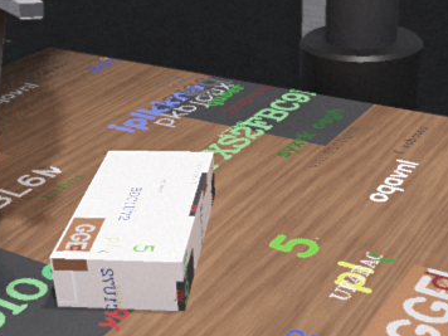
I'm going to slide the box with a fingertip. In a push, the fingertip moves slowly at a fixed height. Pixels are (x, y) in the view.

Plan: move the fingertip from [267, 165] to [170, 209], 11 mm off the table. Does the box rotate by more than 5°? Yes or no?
Yes
